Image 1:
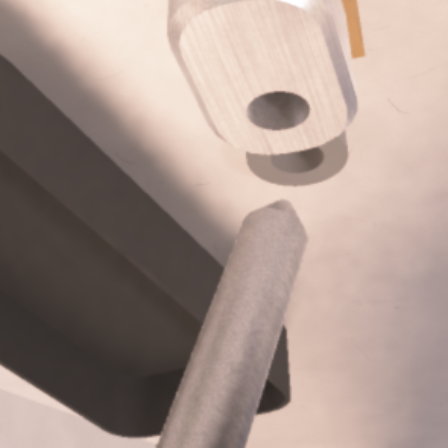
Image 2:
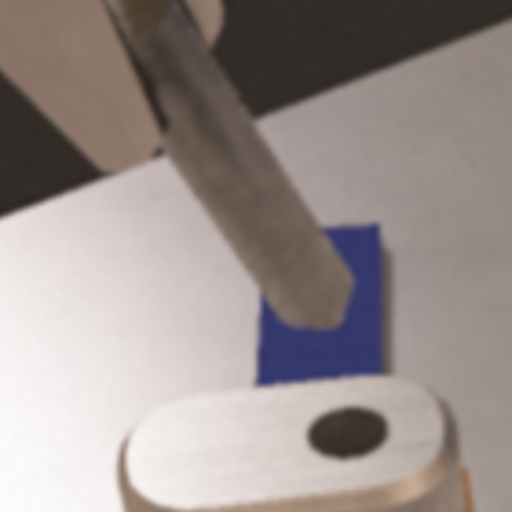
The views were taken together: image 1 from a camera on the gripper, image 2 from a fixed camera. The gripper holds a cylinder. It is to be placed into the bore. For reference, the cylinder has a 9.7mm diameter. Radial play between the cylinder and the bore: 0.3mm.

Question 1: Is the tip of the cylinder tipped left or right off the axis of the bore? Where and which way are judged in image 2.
Right
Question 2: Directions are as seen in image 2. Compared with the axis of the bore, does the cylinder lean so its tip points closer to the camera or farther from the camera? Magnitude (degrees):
Farther, 14°
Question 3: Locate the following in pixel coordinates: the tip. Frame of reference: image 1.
(284, 205)
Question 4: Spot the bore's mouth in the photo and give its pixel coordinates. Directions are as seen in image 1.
(278, 111)
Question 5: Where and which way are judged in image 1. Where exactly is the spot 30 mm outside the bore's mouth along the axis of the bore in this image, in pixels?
(289, 282)
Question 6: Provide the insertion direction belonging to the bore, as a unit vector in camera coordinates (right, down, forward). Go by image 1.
[0.00, -0.73, 0.68]
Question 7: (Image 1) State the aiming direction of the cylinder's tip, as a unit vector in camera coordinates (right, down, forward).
[0.30, -0.54, 0.79]
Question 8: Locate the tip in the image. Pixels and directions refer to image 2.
(331, 320)
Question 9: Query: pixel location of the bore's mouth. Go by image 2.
(348, 432)
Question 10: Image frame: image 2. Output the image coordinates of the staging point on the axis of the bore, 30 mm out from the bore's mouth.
(322, 236)
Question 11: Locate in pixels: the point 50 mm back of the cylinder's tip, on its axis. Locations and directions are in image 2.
(149, 47)
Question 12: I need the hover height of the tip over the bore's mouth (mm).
17.6 mm
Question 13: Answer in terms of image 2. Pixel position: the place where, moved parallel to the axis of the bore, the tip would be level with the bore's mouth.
(346, 432)
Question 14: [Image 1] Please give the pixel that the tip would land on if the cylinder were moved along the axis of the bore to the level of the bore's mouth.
(277, 110)
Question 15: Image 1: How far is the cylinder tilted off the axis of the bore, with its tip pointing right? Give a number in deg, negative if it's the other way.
16
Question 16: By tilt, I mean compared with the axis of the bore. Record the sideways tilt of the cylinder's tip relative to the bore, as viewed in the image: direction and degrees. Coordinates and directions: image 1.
Right, 16°
